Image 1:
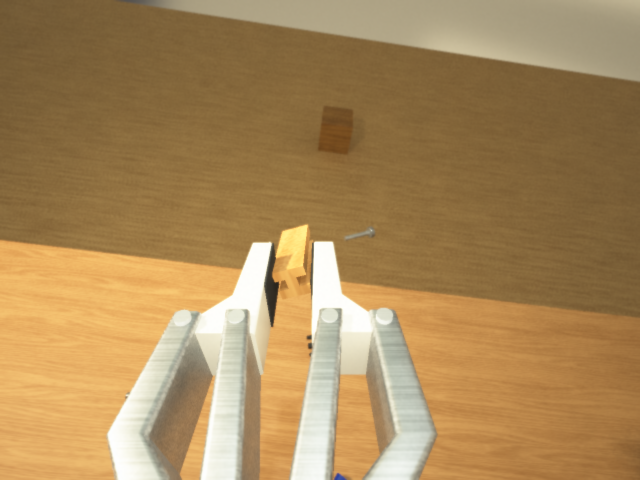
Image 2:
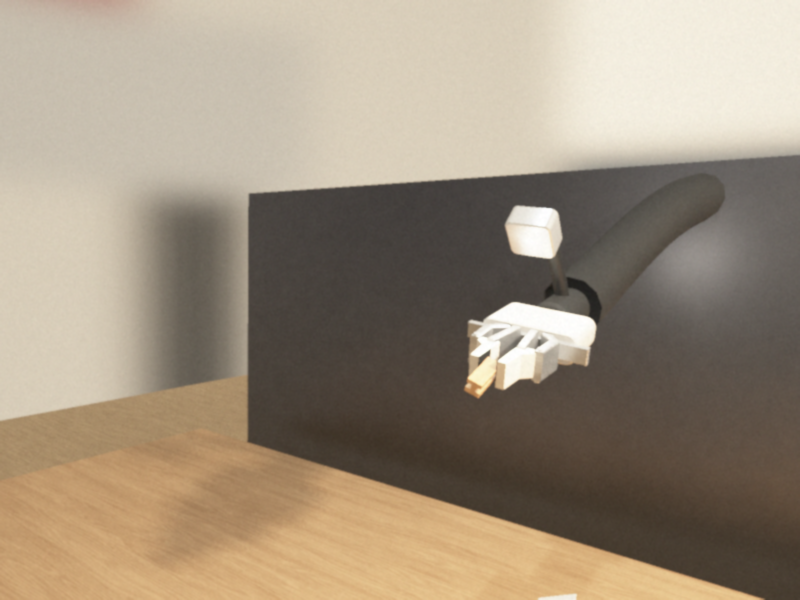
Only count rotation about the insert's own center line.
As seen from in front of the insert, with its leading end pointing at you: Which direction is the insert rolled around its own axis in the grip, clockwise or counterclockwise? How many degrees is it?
16° clockwise
